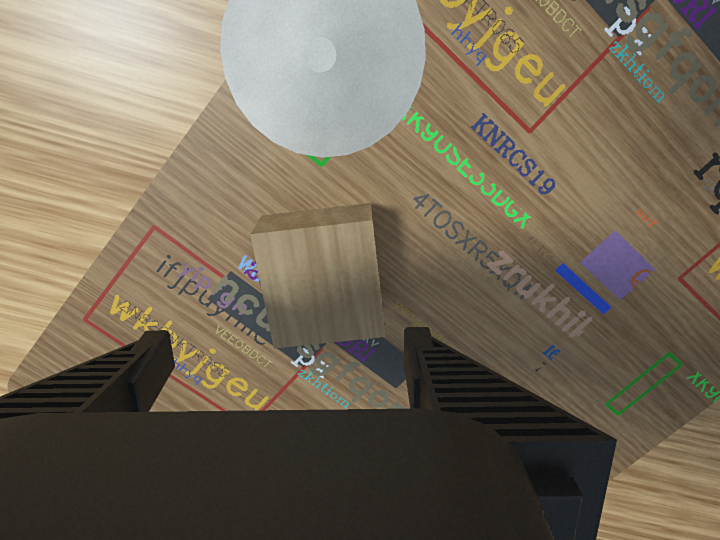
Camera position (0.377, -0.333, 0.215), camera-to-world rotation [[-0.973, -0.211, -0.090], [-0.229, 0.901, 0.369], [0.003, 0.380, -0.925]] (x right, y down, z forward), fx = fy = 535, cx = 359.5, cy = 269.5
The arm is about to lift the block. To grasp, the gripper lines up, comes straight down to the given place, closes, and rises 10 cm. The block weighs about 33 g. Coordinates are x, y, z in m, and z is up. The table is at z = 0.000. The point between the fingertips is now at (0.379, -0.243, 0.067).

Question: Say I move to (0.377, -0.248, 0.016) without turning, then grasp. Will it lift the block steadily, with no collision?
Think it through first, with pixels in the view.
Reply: Open fingertips: (220, 273) and (402, 271)
Their height above the table: 0.016 m
Way in: clear.
The fingers overlap it by 0.009 m from their tips.
Width at the pads: 0.047 m
Once gripped, the pads press on it about 5° from head-on.
Weight: about 33 g
Center of mass: (322, 275), 0.003 m horizontally from the middle of where it's gripped
The pads can hold that.
Answer: Yes

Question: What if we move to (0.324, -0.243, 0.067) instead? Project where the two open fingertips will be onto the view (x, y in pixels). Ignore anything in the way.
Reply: (342, 383) and (566, 380)

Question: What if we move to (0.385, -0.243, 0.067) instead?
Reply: (155, 345) and (386, 342)
